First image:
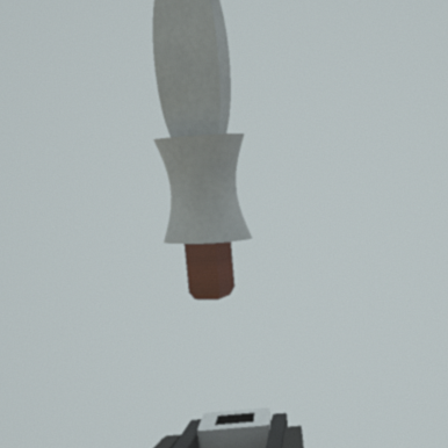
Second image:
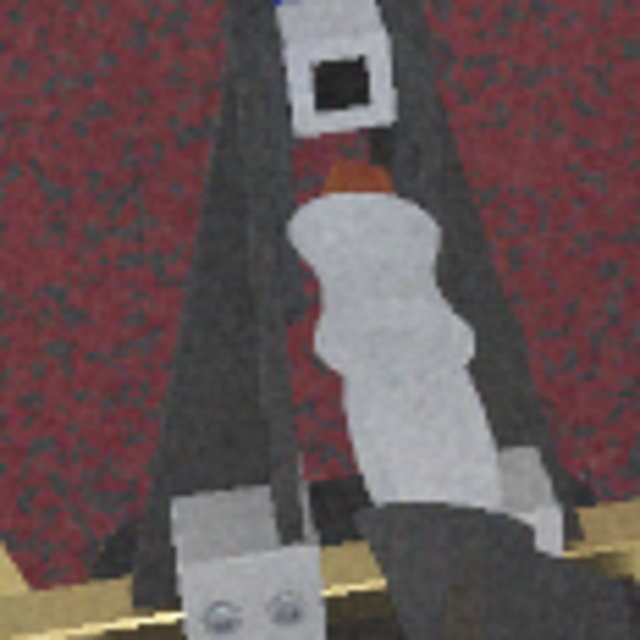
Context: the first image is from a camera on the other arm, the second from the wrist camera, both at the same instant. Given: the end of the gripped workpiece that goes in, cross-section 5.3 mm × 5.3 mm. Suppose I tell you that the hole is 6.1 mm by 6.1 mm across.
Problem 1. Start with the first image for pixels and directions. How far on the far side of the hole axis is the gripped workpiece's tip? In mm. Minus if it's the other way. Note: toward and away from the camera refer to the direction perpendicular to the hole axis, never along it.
0.3
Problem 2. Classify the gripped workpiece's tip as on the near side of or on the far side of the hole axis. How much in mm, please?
far side, 0.3 mm
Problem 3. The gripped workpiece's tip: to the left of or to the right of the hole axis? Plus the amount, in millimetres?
left, 1.9 mm
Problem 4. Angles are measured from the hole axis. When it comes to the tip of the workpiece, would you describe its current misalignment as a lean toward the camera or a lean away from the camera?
Away
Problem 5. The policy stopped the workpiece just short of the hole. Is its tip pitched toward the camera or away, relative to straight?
Its tip is pitched away from the camera.
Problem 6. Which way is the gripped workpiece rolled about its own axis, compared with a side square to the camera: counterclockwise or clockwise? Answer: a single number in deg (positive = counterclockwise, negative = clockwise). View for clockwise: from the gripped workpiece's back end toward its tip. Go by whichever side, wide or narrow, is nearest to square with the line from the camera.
-28
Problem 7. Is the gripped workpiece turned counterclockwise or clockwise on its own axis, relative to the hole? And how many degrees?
clockwise, 23°
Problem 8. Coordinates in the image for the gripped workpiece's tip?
[212, 297]
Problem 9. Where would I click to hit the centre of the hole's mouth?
[235, 418]
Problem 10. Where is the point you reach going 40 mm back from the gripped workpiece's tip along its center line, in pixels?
[189, 29]
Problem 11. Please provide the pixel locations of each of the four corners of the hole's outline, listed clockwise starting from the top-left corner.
[217, 415], [254, 412], [253, 422], [214, 425]
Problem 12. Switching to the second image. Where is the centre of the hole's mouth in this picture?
[341, 84]
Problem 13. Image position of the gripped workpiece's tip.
[350, 179]
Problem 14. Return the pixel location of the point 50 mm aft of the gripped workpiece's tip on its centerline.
[456, 561]
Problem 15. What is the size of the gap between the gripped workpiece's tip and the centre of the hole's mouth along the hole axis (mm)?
19.6 mm
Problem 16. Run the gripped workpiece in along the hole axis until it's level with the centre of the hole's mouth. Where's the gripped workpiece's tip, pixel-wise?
[322, 86]
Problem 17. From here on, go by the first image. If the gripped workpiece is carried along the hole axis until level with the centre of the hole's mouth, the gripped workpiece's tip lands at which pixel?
[222, 419]
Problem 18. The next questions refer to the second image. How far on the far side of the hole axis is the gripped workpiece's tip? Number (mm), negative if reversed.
-0.5
